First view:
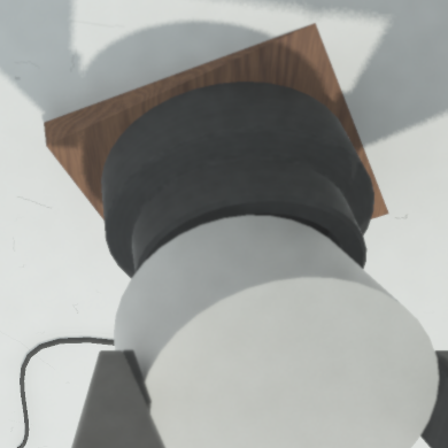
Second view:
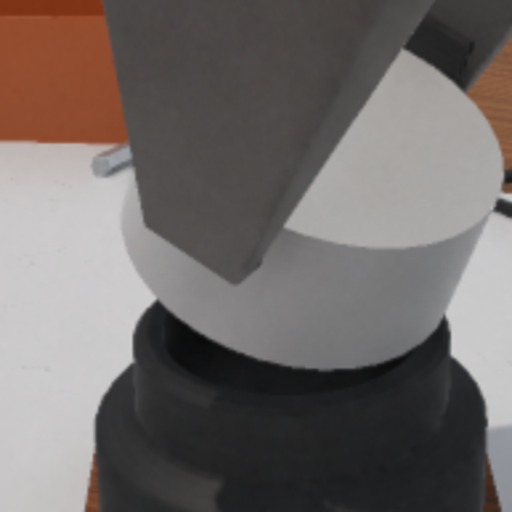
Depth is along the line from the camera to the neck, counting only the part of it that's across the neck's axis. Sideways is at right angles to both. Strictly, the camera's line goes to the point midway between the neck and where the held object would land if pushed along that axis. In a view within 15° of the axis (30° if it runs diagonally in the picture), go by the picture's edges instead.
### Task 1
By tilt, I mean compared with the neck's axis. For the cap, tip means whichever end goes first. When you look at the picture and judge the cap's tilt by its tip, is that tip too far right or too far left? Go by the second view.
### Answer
The tip is too far left.
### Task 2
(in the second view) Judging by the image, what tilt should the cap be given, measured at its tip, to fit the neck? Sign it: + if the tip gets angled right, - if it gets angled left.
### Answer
15.2°
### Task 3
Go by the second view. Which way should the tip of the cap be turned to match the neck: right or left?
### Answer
Right
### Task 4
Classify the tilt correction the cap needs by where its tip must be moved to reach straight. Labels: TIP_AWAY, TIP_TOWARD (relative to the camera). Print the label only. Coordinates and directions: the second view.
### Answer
TIP_TOWARD
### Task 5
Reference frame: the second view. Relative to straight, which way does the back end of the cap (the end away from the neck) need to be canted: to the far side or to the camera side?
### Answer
Far side
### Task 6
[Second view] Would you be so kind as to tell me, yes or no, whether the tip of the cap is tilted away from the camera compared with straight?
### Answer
Yes
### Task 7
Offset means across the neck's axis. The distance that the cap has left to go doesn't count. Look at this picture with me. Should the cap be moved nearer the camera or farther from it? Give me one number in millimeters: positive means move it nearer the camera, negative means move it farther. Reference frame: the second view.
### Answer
+5.5 mm
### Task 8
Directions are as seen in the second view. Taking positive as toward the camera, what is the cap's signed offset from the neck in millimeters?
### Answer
-5.5 mm
